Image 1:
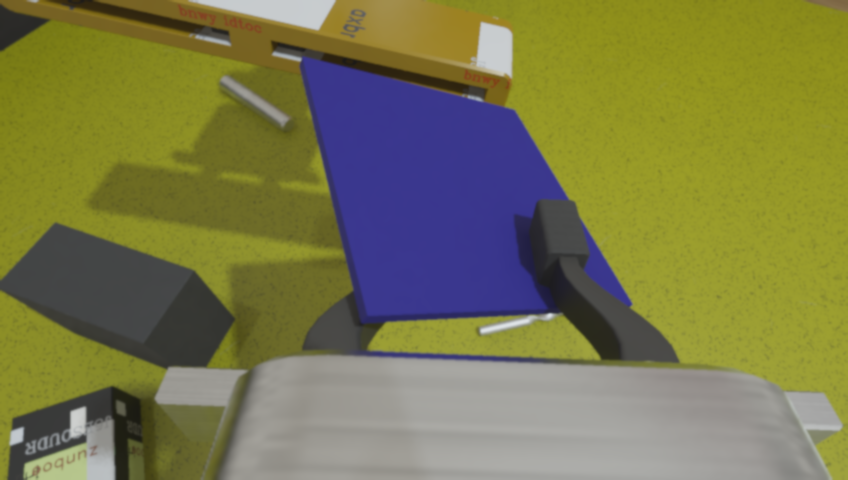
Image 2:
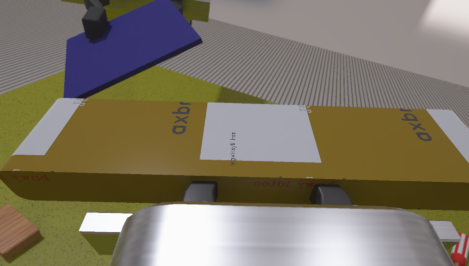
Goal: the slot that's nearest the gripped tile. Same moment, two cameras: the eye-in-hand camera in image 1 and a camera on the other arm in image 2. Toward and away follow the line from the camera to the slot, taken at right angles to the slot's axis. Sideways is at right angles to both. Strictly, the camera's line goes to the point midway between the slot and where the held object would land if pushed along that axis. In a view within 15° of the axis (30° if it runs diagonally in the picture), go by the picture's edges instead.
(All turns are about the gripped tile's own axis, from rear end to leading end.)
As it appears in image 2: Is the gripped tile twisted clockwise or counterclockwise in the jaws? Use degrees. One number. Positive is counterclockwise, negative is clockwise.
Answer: 26

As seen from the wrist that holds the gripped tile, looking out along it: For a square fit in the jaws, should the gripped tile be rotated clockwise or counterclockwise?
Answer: counterclockwise
